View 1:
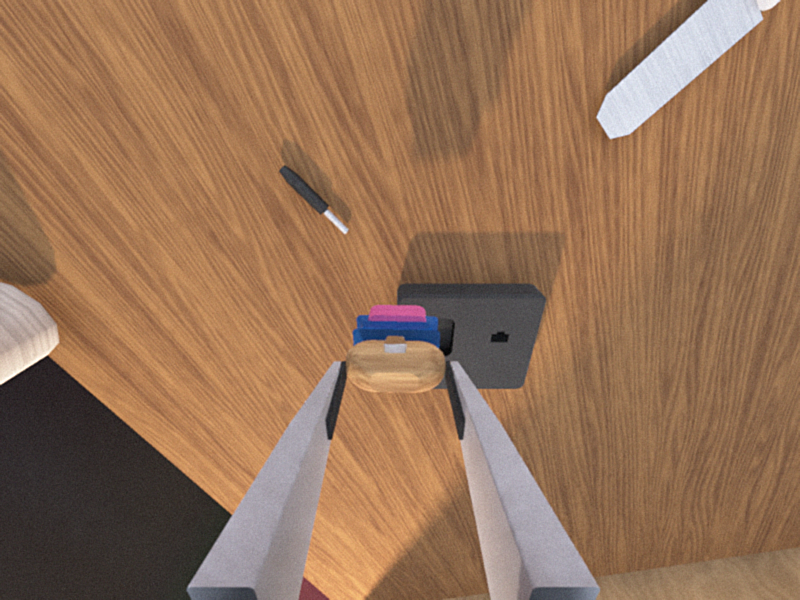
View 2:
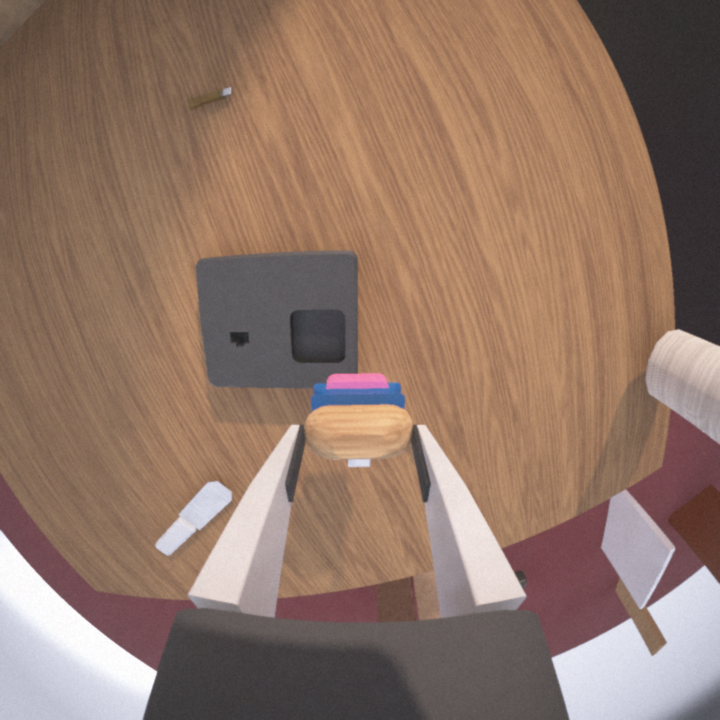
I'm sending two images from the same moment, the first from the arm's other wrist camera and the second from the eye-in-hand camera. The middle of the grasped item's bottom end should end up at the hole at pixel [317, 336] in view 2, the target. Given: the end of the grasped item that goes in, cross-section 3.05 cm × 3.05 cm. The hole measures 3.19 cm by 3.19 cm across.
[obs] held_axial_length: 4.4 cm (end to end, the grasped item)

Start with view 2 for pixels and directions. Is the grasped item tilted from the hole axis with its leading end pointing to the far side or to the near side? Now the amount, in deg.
far side, 1°

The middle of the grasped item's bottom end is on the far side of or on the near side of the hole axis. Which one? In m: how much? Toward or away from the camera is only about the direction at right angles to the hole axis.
far side, 0.0217 m

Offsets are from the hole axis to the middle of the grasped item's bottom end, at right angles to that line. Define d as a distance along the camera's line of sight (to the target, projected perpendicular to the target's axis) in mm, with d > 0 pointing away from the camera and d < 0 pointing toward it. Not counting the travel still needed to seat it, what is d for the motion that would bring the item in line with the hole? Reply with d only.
-21.7

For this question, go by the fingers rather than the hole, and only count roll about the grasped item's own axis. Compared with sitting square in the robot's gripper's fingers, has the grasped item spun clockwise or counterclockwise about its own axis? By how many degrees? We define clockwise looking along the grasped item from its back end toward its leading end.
0°

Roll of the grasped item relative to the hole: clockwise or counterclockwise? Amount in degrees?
0°

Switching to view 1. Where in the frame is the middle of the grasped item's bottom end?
(397, 327)

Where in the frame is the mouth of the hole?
(430, 338)

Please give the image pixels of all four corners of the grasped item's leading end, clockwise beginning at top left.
(371, 304), (424, 305), (422, 348), (373, 347)

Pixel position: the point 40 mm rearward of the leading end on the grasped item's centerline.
(394, 376)

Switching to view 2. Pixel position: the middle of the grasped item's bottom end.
(356, 399)

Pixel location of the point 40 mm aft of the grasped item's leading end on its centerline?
(359, 441)

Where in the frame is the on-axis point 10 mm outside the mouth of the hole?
(315, 341)

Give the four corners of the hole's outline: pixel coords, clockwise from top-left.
(289, 310), (345, 309), (345, 363), (292, 363)

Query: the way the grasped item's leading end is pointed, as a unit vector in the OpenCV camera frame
[-0.04, -0.32, 0.95]

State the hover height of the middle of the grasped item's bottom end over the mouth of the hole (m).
0.0272 m

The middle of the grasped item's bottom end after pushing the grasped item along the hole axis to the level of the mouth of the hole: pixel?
(357, 380)

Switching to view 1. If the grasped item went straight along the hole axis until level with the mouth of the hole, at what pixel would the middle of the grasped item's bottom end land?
(397, 304)
